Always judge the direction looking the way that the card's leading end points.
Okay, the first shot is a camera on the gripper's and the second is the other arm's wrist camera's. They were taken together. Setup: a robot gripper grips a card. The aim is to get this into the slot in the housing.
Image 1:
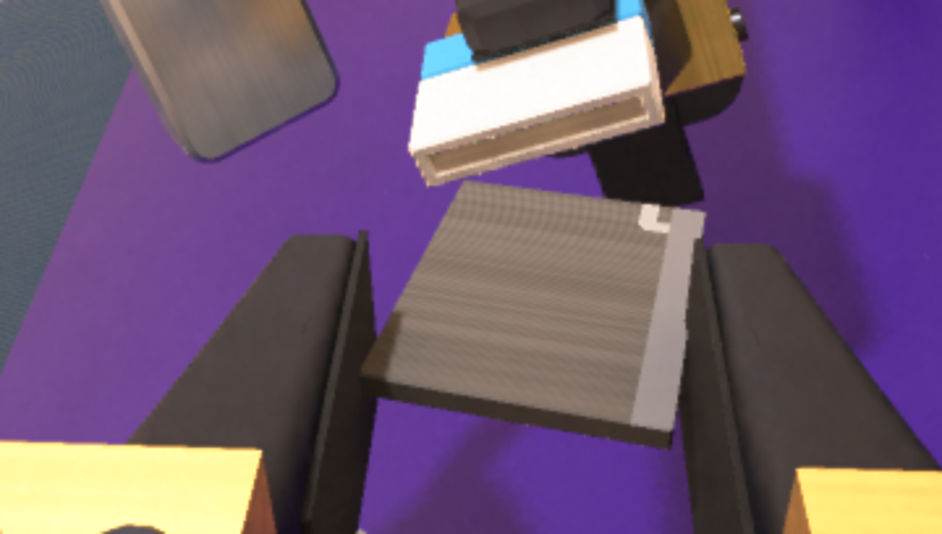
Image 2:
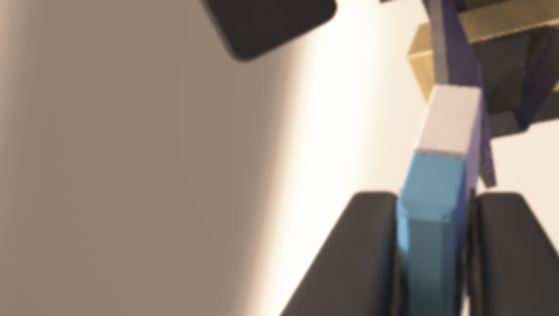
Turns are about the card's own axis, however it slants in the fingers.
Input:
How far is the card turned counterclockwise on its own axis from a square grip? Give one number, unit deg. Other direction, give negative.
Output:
-1
